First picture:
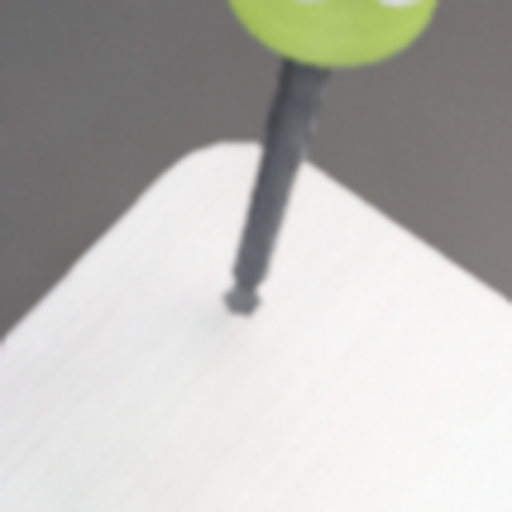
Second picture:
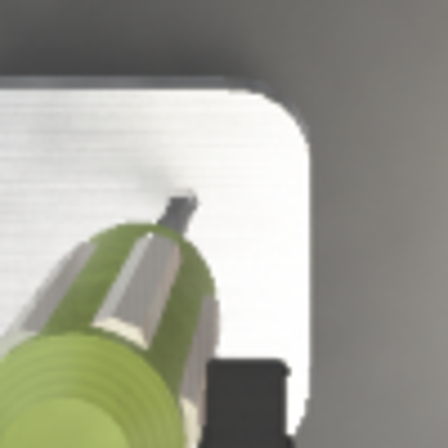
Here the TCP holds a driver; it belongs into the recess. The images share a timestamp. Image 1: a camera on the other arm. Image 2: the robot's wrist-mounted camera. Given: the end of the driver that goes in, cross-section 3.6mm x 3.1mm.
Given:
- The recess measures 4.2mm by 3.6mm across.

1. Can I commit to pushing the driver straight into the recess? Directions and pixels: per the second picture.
Yes. It's lined up and straight, so guide it straight in.
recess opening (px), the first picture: [242, 299]
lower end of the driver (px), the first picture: [248, 277]
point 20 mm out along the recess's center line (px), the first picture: [273, 186]
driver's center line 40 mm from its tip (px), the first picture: [322, 5]
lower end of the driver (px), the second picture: [179, 209]
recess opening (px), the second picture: [183, 202]
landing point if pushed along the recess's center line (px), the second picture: [183, 202]
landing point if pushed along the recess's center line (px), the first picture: [241, 300]
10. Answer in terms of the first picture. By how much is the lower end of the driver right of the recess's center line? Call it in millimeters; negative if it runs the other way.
0.0
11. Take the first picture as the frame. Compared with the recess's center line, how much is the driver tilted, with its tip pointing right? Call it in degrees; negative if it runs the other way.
0
